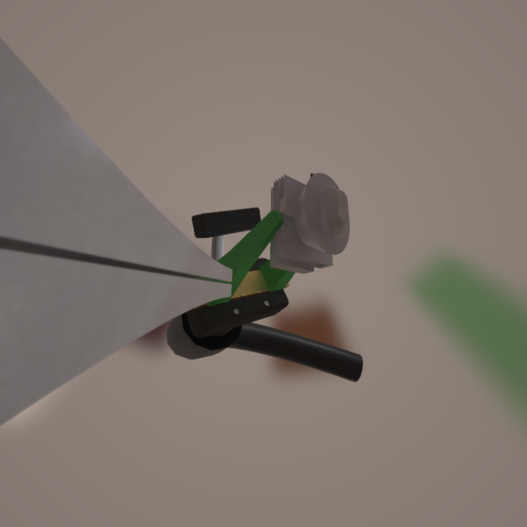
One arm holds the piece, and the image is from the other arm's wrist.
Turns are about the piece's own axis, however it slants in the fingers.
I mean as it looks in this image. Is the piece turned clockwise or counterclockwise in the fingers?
clockwise

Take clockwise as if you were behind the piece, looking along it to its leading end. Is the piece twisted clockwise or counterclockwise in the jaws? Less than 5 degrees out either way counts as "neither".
counterclockwise

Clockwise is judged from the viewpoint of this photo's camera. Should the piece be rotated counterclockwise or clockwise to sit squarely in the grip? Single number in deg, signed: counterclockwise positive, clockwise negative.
16
